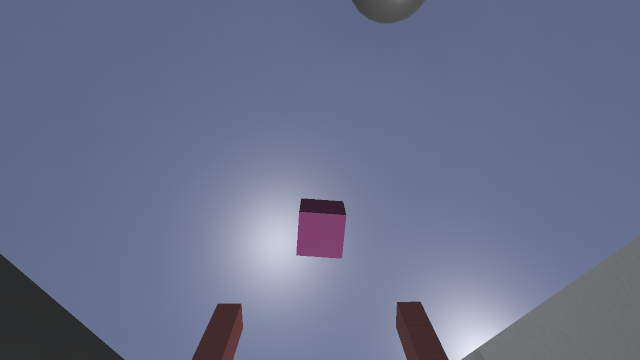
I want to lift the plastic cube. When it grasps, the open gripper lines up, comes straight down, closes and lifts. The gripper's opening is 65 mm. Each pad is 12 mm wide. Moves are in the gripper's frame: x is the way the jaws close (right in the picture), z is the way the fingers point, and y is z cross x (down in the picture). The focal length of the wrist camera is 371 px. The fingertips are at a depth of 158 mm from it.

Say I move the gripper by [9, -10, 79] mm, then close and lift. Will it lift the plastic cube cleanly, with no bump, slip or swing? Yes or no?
Yes

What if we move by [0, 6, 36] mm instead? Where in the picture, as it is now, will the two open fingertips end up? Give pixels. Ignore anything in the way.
[257, 282] and [380, 281]

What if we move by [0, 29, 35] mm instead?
[258, 322] and [379, 321]
